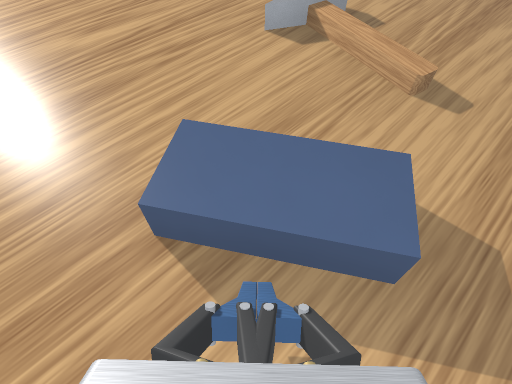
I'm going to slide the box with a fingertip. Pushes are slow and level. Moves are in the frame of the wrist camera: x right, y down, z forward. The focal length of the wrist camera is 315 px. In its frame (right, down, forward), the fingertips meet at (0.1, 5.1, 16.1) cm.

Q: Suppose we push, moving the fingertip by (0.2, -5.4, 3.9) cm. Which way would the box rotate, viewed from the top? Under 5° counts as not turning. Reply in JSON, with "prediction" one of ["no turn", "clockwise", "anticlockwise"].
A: {"prediction": "clockwise"}
